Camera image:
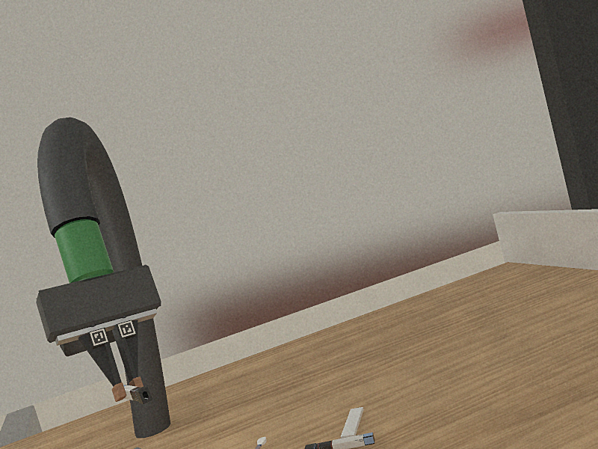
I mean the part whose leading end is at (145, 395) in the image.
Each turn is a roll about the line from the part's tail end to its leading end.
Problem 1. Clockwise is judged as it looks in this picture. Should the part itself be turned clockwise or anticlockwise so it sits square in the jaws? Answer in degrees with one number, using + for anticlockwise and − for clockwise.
-7
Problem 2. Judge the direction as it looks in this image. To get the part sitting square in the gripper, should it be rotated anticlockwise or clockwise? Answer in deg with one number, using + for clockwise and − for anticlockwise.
7
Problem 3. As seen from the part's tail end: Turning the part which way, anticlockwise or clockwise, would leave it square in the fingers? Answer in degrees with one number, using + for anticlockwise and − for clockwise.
7
